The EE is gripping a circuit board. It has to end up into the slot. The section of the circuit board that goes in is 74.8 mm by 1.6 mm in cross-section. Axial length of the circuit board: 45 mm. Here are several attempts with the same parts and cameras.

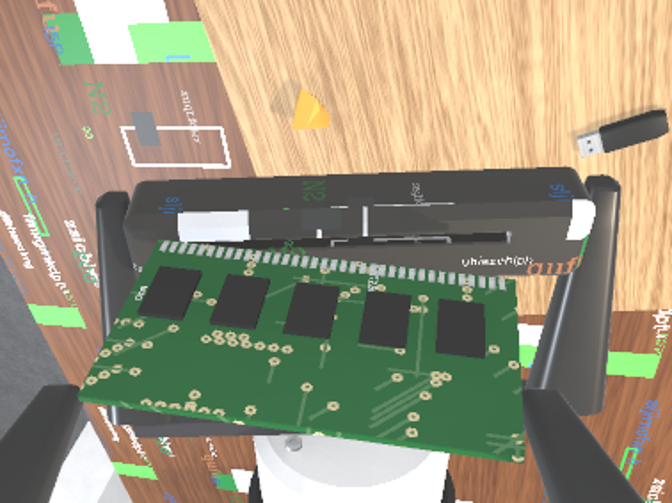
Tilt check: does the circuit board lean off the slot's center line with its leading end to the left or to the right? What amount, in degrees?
right, 9.6°
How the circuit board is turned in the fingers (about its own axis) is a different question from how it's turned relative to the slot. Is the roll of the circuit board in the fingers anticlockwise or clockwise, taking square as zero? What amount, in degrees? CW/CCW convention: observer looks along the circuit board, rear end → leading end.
anticlockwise, 0.1°
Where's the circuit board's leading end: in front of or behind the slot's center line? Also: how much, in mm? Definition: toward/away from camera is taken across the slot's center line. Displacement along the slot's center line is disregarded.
behind, 0.1 mm
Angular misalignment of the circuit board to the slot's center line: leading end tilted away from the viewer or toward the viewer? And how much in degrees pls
toward, 0.9°
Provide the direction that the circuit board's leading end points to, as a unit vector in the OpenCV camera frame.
[0.17, -0.72, 0.67]

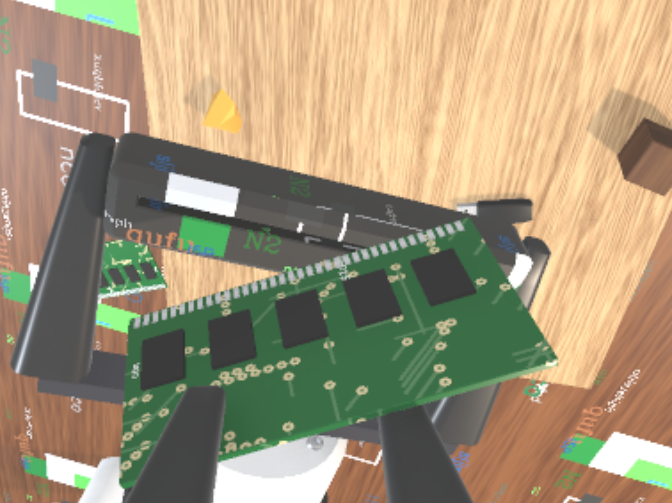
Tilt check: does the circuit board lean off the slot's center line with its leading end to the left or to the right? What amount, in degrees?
left, 5.7°
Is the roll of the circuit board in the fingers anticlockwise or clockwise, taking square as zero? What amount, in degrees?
anticlockwise, 14.9°
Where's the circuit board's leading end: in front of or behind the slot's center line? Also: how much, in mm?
in front, 1.0 mm
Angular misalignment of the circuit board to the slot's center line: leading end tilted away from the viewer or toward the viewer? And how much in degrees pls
away, 1.6°
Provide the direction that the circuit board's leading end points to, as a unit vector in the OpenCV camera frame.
[-0.15, -0.67, 0.73]

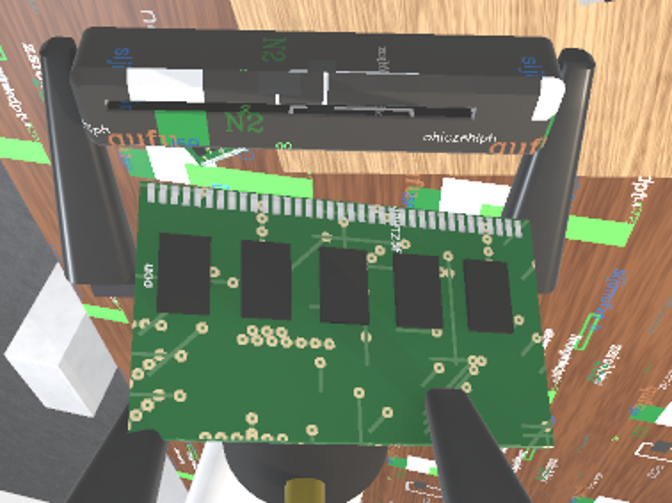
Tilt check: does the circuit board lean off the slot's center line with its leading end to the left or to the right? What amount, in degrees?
left, 1.8°
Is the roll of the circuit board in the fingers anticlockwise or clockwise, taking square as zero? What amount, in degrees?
clockwise, 12.8°
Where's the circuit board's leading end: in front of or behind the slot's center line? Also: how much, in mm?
behind, 0.3 mm
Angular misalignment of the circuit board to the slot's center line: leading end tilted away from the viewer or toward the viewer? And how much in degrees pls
toward, 17.1°
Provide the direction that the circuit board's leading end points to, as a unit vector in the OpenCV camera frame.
[-0.02, -0.97, 0.25]

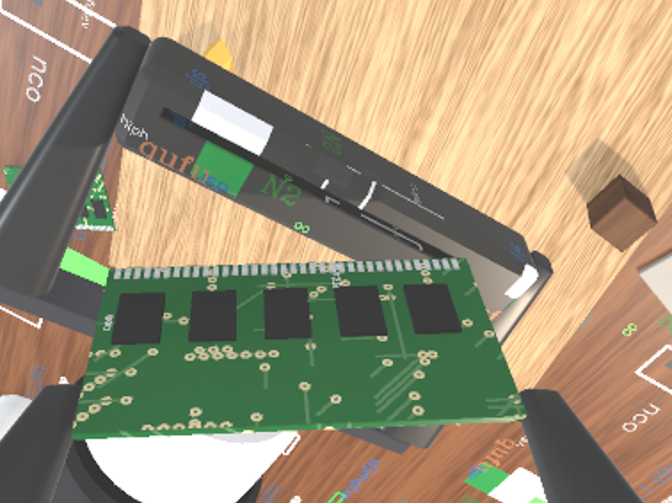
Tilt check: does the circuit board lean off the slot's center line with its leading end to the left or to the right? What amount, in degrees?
left, 3.9°
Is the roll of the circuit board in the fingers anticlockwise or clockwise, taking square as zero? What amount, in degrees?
0.0°
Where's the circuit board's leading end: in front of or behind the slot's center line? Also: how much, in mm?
behind, 8.6 mm
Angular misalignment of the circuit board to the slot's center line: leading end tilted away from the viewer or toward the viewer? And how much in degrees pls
away, 1.0°
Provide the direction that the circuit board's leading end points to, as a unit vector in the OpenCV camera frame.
[-0.06, -0.70, 0.71]

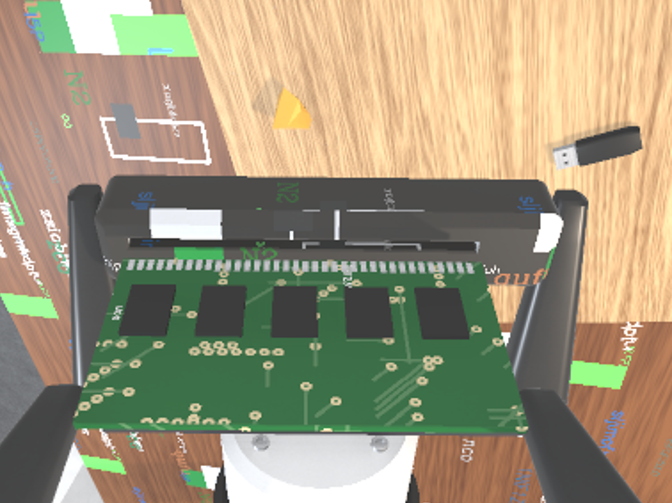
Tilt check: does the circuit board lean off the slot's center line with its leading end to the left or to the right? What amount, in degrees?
0.0°
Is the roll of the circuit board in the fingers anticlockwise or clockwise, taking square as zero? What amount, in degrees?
0.0°
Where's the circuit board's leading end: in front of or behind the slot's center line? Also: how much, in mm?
0.0 mm
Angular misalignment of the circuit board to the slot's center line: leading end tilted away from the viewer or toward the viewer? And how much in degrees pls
0.0°
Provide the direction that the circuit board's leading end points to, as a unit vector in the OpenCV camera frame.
[0.00, -0.71, 0.70]

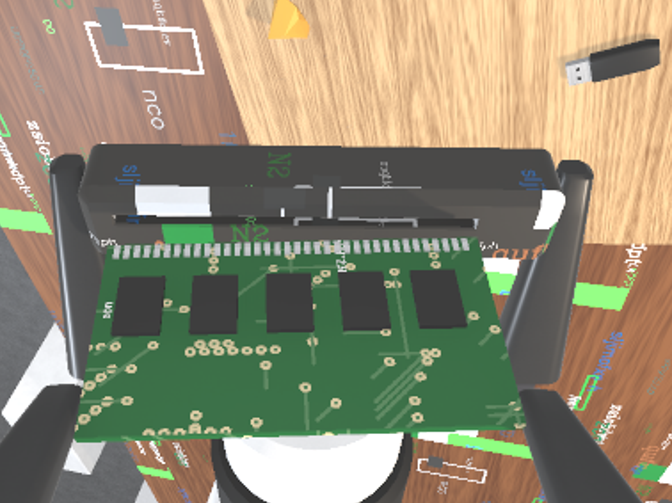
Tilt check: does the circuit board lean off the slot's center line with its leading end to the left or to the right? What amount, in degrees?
left, 2.6°
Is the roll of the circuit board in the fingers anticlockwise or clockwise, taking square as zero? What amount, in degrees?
0.0°
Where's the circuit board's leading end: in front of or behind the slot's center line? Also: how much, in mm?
behind, 0.1 mm
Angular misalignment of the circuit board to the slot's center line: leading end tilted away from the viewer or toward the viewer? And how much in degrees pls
away, 0.1°
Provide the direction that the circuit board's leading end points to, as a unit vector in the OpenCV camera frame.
[-0.04, -0.81, 0.59]

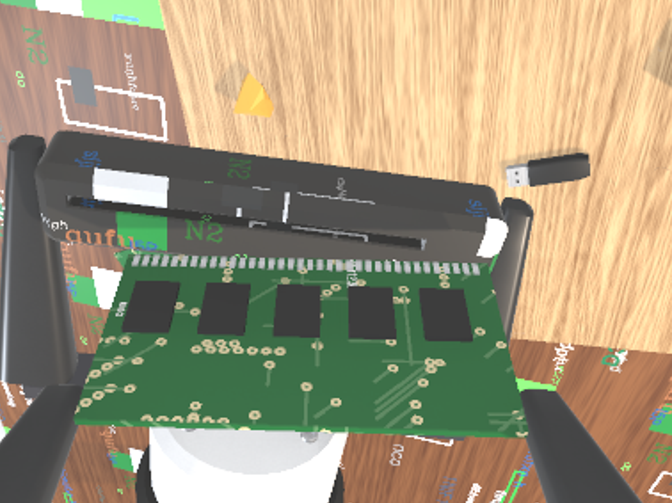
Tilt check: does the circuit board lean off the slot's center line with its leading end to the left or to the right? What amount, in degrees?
right, 1.0°
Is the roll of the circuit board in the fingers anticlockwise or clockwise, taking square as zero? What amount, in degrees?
0.0°
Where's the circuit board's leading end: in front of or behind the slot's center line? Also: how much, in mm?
behind, 3.3 mm
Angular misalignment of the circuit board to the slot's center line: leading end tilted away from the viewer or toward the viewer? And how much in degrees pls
toward, 0.6°
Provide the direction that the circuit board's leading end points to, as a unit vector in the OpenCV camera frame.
[0.03, -0.72, 0.69]

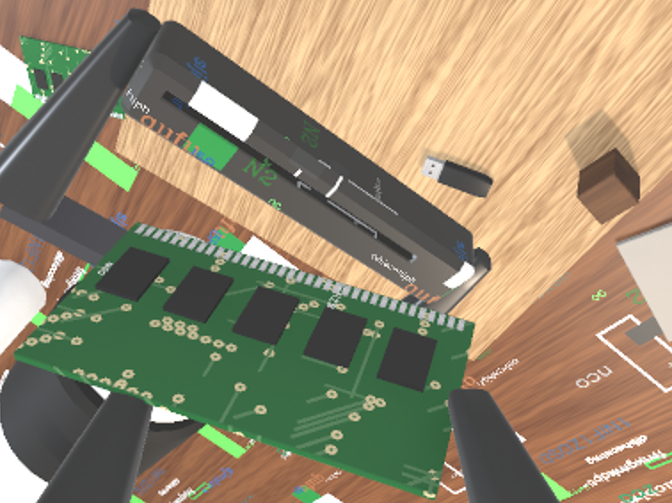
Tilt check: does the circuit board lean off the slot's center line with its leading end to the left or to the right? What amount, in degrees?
right, 12.8°
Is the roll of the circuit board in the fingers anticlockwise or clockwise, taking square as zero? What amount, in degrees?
clockwise, 6.8°
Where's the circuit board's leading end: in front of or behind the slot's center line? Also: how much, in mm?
in front, 6.3 mm
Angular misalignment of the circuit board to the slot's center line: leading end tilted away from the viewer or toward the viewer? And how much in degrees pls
away, 9.0°
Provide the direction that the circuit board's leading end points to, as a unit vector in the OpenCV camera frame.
[0.31, -0.65, 0.69]
